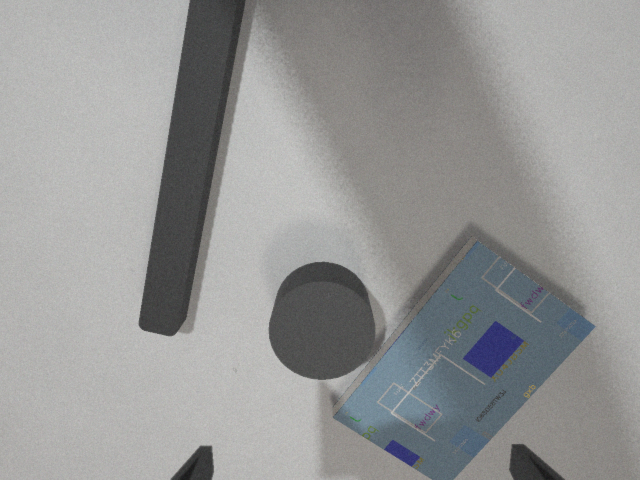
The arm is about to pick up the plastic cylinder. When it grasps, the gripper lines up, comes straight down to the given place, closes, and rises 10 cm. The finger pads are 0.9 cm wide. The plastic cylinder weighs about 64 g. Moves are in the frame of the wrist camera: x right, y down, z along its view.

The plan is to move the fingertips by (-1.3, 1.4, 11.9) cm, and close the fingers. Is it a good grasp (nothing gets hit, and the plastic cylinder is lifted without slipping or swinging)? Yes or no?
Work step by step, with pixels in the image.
Open fingertips: (238, 384) and (401, 383)
Their height above the table: 1.4 cm
Way in: clear.
Between the pads: nothing. They close 0.9 cm to the side of it.
Answer: No

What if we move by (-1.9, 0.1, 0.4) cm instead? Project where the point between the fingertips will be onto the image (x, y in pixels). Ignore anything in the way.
(300, 453)

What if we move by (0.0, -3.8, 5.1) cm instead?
(350, 307)

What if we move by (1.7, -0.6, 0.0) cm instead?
(416, 436)

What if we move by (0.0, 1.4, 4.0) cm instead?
(352, 444)
